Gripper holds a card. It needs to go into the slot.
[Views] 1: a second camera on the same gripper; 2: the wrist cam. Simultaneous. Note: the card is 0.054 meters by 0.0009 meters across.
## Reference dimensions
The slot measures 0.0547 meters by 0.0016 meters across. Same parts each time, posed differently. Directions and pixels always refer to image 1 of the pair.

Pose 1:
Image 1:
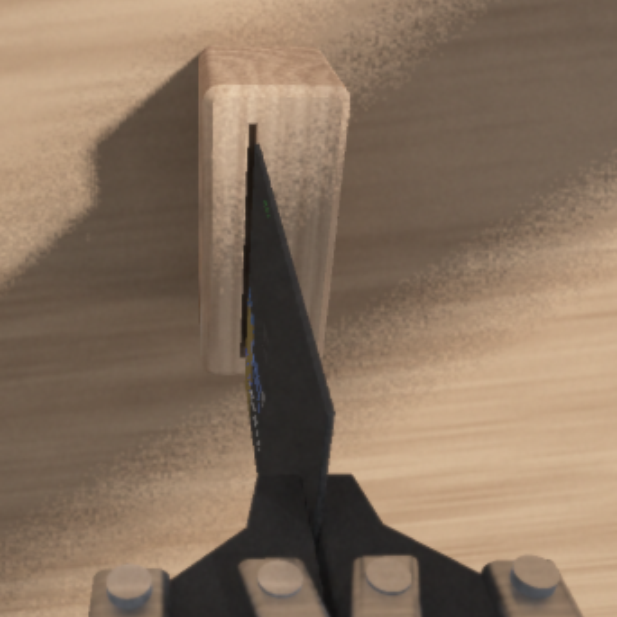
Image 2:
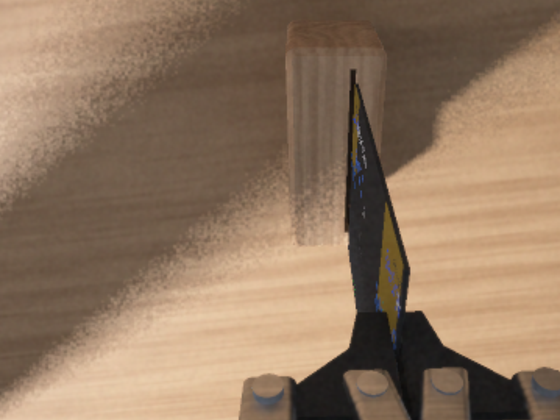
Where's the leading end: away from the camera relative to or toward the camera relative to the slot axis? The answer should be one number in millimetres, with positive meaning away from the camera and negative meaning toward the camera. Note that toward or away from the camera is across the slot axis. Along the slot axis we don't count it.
0.0
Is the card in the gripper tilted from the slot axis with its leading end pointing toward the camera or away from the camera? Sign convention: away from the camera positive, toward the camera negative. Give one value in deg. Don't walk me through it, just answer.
0.0
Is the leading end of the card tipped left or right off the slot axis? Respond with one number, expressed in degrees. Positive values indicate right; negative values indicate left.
0.0
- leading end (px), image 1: [251, 274]
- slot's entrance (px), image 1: [247, 252]
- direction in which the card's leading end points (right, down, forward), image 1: [-0.04, -0.59, 0.80]

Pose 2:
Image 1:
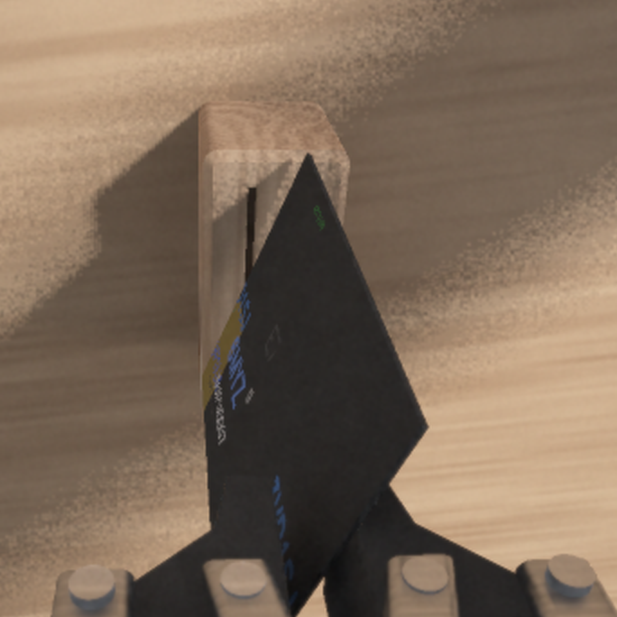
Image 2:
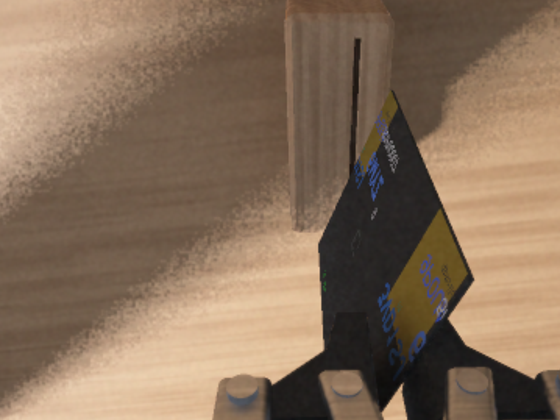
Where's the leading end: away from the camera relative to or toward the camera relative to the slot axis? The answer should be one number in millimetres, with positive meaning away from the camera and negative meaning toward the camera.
-10.1
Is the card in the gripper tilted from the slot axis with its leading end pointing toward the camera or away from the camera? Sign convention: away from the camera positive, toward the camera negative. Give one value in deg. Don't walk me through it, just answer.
0.0
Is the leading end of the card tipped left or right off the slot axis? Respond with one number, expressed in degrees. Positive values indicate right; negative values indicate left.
0.0
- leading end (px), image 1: [251, 274]
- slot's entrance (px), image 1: [247, 309]
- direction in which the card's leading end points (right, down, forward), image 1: [-0.04, -0.59, 0.80]

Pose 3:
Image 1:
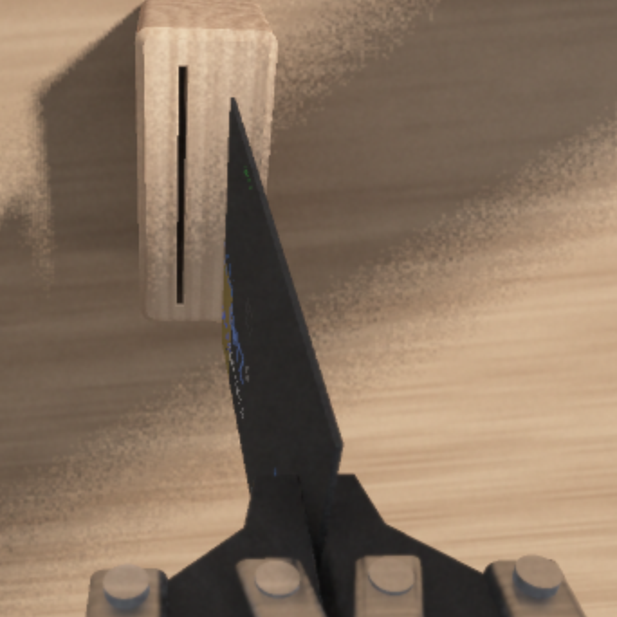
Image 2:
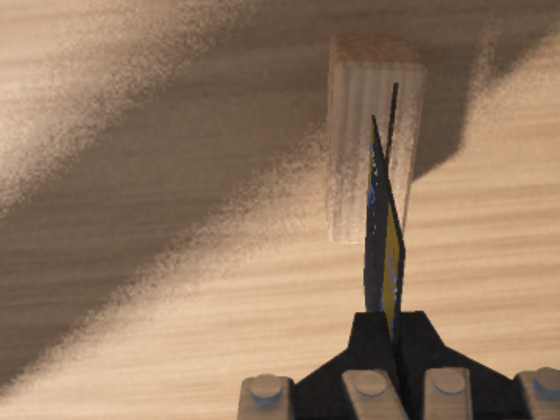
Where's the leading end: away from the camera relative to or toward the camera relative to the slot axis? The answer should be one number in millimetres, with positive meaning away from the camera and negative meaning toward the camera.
-1.1
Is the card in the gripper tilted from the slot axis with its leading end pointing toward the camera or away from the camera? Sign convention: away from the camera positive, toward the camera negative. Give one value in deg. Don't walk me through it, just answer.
-7.5
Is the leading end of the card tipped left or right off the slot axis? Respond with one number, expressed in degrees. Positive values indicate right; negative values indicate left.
-3.1
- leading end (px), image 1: [227, 232]
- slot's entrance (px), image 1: [181, 196]
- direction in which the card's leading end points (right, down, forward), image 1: [-0.10, -0.69, 0.72]
